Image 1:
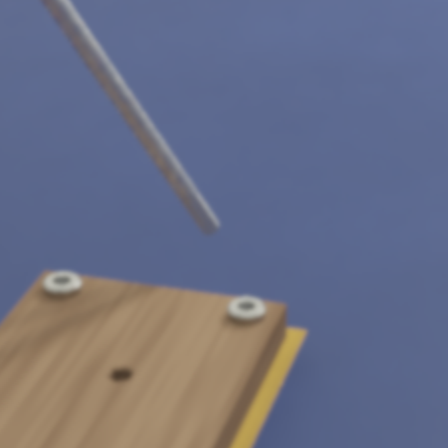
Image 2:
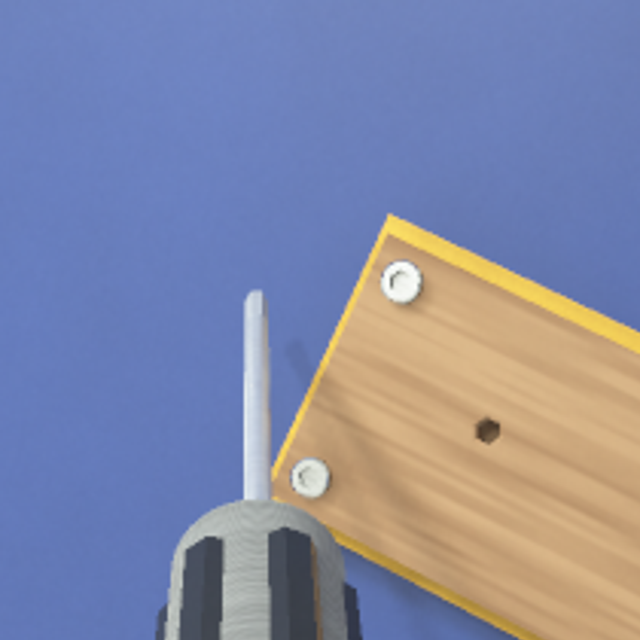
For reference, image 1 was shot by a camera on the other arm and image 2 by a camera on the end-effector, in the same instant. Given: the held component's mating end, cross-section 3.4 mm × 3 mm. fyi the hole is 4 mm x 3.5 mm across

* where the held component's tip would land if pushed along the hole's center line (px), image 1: (212, 255)
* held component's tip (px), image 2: (256, 300)
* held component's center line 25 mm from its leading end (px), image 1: (150, 140)
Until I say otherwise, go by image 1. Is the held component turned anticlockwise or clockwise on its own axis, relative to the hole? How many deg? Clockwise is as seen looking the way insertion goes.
Unclear from this view: somewhere between 1° clockwise and 31° anticlockwise. I'd look again from closer, or from another side.
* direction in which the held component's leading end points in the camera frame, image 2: [-0.03, -0.58, 0.81]
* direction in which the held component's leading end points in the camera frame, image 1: [0.32, 0.60, 0.73]
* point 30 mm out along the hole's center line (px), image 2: (449, 427)
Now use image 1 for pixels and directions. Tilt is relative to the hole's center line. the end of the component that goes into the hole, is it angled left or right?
right
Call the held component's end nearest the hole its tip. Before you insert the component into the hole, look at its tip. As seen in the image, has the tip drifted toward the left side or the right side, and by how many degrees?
The right side, 24 degrees
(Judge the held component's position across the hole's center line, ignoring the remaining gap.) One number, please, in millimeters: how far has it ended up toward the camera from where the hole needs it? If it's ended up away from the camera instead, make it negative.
-37 mm
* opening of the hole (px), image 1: (120, 373)
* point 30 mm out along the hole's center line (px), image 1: (112, 201)
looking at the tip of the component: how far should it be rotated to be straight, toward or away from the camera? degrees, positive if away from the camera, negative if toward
-21°
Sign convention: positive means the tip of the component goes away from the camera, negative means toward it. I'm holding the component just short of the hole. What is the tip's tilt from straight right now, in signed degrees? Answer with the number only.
21
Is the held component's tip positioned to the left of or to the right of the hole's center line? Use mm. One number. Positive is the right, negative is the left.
16
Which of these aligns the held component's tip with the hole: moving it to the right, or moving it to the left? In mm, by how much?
16 mm left
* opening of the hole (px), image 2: (487, 431)
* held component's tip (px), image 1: (211, 229)
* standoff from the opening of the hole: 5 mm
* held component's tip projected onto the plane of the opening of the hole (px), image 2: (267, 304)
